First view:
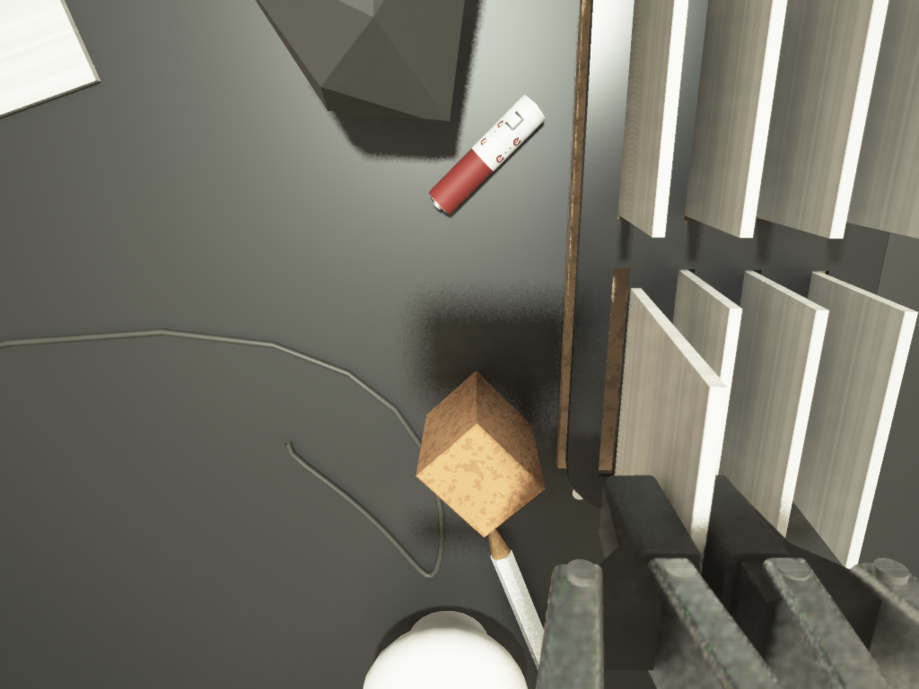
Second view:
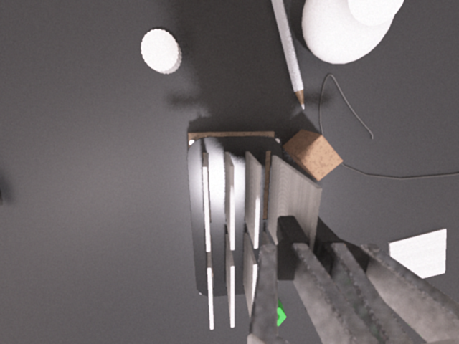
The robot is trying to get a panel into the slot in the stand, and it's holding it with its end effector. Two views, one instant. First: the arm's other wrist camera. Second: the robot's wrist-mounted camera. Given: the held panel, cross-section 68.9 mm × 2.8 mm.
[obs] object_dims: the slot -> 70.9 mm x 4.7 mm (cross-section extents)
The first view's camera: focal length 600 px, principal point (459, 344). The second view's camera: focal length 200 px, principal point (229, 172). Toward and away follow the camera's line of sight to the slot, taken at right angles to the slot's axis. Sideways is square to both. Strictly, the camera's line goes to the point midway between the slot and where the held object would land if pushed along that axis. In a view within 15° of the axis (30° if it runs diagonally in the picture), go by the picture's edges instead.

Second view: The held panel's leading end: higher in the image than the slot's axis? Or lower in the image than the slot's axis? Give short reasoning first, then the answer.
Leading end at (271, 194), slot at (266, 187)
Gap along the axis ≈ 18.2 mm
Pushed straight in, it lands at (265, 186)
Its miss has a component of 1.0 px up in the image
Scale that way ≈ 0.97 px/mm
Offset = 1.0 / 0.97 = 1.0 mm
Answer: Higher
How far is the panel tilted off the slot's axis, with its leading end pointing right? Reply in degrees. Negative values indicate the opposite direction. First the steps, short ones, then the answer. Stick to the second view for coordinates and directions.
Leading end at (271, 194)
50 mm back along its center line: (294, 225)
If it were straight, that would be at (294, 225)
The difference has a component of 0.0 px right
At about 1.52 px/mm, that's 0.0 / 1.52 = 0.0 mm
Its tail end leans asin(0.0 / 50) = 0° that way
Answer: 0
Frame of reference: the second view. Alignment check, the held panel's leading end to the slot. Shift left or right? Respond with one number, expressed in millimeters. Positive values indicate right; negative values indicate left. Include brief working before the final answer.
Leading end at (271, 194), slot at (266, 187)
Gap along the axis ≈ 18.2 mm
Pushed straight in, it lands at (265, 186)
Its miss has a component of 1.0 px left
Scale that way ≈ 1.02 px/mm
Offset = 1.0 / 1.02 = 1.0 mm
Answer: 1.0
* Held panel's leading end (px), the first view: (625, 404)
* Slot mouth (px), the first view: (613, 378)
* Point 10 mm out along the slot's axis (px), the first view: (618, 390)
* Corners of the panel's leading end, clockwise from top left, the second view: (272, 155), (275, 155), (270, 228), (267, 228)
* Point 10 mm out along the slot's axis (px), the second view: (269, 191)
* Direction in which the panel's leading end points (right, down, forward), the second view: [-0.09, -0.30, 0.95]
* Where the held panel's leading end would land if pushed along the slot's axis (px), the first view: (615, 381)
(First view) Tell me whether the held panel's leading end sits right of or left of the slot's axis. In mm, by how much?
0.5 mm right
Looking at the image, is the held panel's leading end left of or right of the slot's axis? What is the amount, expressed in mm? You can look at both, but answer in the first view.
0.5 mm right
